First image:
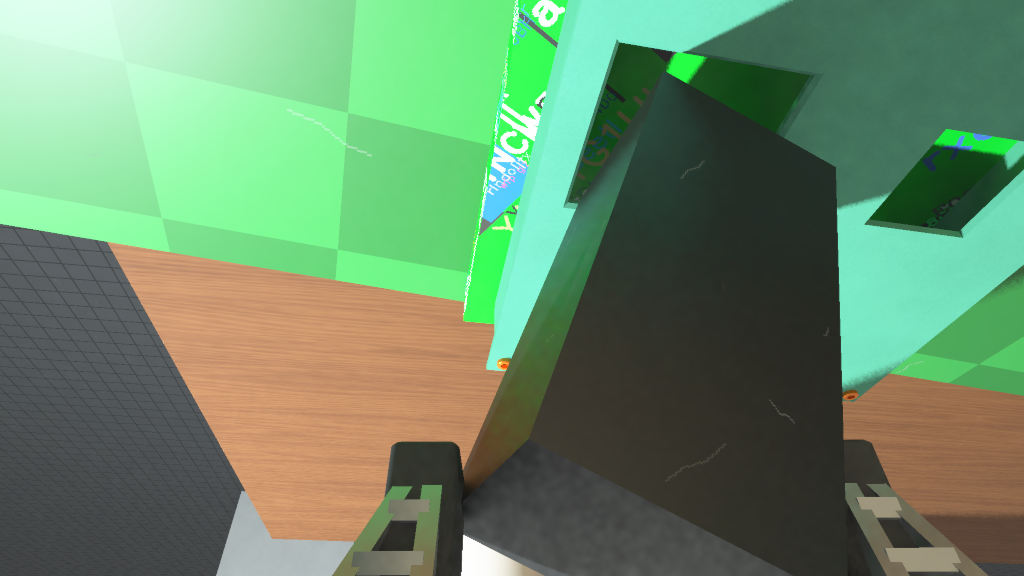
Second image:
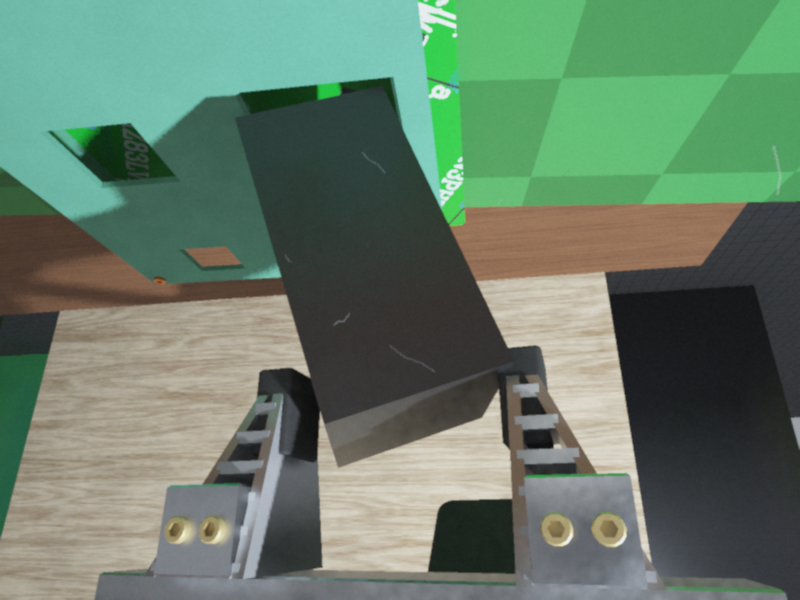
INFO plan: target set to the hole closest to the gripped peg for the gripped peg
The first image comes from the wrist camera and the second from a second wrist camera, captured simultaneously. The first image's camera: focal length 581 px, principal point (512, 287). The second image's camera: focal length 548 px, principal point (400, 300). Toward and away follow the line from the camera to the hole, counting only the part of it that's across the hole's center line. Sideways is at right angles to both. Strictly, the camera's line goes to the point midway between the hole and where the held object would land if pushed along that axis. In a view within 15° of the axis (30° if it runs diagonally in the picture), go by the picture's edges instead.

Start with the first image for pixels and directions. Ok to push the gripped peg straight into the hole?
No. Tilt the gripped peg's tail end 17 degrees right and 10 degrees to the far side, pivoting on its leading end. Roll it 10 degrees counterclockwise, as seen from its tail end. Shift the gripped peg 0.5 cm to the near side. Then guide it straight in.
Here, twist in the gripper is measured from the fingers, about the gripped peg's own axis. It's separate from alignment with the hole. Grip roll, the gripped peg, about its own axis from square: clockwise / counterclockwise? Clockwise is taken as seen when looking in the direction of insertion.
clockwise
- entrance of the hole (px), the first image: (680, 147)
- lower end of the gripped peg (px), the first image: (693, 186)
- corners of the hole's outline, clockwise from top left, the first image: (620, 44), (816, 78), (725, 225), (567, 205)
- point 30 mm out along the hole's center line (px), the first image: (710, 242)
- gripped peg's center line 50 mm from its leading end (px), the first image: (651, 364)
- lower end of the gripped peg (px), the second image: (317, 154)
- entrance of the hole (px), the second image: (332, 138)
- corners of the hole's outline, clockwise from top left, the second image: (238, 95), (390, 79), (408, 174), (287, 184)
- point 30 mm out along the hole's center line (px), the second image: (326, 225)
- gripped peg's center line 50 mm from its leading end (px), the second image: (371, 299)
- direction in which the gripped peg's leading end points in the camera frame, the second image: [-0.33, -0.83, 0.44]
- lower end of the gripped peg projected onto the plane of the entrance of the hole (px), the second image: (319, 131)
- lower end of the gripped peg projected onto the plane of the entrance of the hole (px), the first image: (685, 162)
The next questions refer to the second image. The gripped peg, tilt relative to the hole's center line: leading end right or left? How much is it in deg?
left, 18 degrees
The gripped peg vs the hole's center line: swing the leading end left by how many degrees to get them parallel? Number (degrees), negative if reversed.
-18
